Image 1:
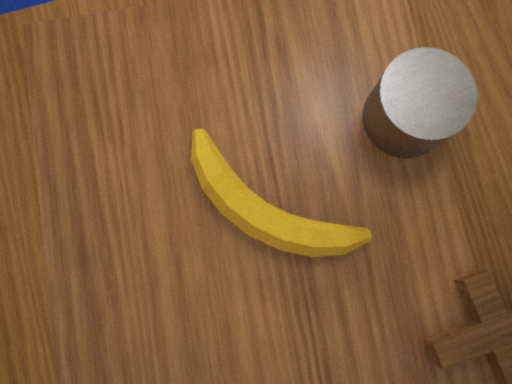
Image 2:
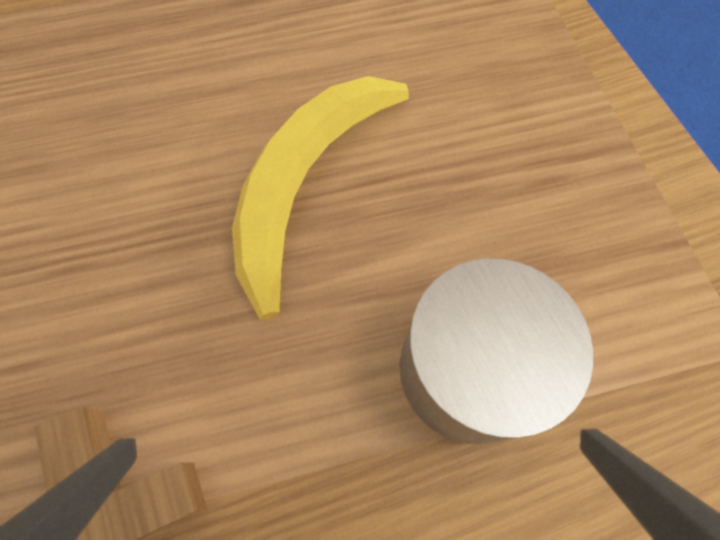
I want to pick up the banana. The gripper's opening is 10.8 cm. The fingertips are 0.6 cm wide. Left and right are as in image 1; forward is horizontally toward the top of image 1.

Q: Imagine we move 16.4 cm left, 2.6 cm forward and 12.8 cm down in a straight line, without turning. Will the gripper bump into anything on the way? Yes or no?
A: Yes
